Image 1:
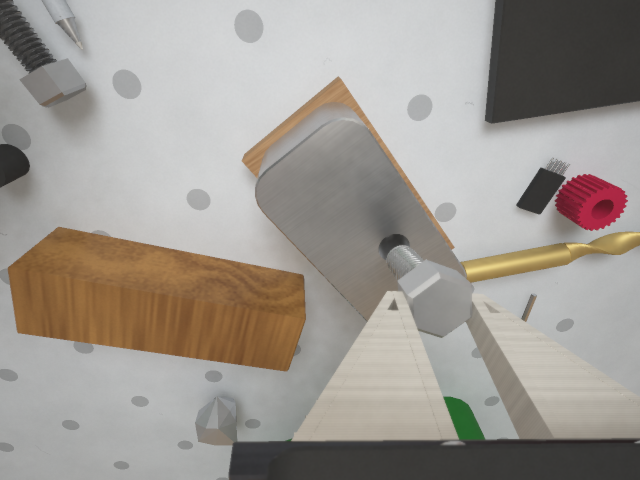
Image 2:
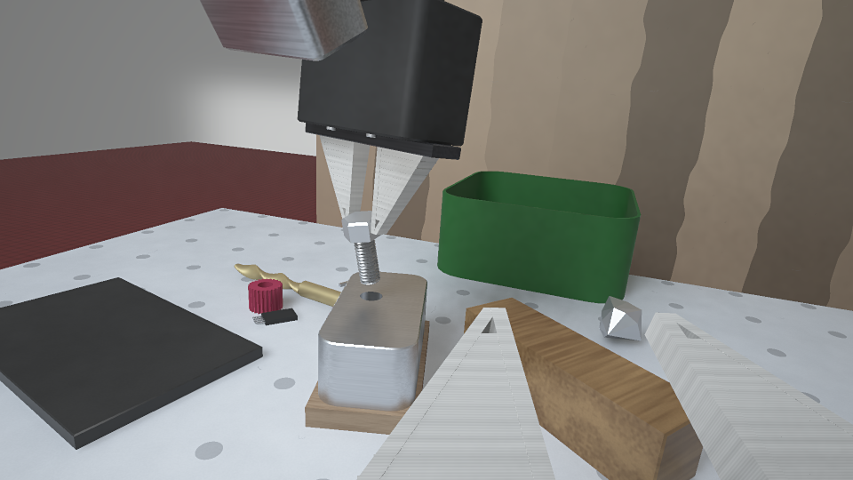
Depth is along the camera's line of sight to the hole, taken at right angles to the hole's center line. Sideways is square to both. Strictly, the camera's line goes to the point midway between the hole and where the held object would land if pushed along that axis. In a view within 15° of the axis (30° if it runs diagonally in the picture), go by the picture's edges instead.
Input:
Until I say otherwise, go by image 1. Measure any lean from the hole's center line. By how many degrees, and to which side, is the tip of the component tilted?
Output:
6° to the left

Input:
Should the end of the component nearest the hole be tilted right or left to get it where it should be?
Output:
right

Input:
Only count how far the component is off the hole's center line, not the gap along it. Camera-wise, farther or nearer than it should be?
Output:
Nearer

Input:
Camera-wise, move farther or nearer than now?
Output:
Farther

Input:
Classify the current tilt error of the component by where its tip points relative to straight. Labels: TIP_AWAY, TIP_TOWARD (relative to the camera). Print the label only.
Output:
TIP_AWAY

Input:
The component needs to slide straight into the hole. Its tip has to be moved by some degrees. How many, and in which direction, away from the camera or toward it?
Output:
10 degrees, toward the camera.

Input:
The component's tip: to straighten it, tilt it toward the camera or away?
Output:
Toward, by 10°.
